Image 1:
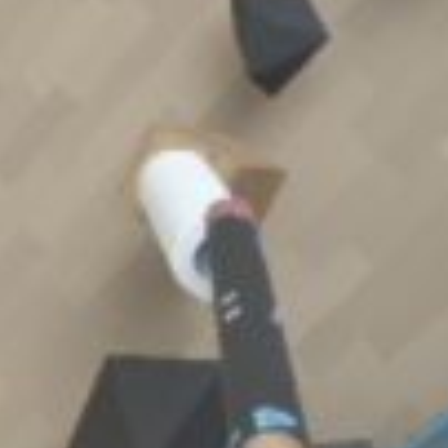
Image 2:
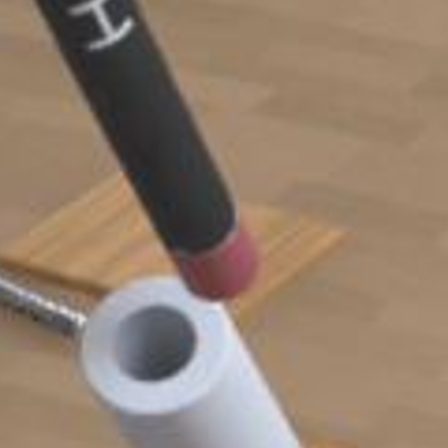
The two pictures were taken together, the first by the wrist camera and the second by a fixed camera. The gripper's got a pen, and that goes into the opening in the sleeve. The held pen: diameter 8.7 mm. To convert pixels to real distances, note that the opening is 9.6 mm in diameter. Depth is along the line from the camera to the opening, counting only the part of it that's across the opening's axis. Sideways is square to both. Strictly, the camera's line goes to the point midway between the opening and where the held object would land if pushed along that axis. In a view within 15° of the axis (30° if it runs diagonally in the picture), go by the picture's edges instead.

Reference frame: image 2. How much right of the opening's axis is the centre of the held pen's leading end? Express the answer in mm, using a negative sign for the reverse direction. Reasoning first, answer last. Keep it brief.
Leading end at [223, 272], opening at [154, 343]
Gap along the axis ≈ 9.8 mm
Pushed straight in, it lands at [243, 310]
Its miss has a component of 93.8 px right
Scale that way ≈ 9.13 px/mm
Offset = 93.8 / 9.13 = 10.3 mm
Answer: +10.3
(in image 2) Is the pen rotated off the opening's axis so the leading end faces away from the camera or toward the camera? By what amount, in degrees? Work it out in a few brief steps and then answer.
If it were straight, the pen would be seen about 29° from end-on
It's seen about 37° from end-on
Its rear end leans 37 - 29 = 8° away from the camera, so its leading end points toward the camera
Answer: 8° toward
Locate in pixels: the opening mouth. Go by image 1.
[218, 258]
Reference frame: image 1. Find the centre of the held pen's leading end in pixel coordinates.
[228, 219]
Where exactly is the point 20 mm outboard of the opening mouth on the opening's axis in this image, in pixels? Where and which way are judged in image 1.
[240, 297]
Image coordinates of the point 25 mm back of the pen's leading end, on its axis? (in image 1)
[237, 268]
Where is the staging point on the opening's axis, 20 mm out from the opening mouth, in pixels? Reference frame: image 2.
[106, 266]
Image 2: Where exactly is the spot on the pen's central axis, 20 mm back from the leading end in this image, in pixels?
[170, 169]
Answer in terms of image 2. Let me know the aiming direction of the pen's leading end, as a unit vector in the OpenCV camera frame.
[0.07, 0.50, 0.86]
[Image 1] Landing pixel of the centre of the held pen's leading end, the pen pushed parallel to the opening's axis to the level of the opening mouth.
[217, 203]
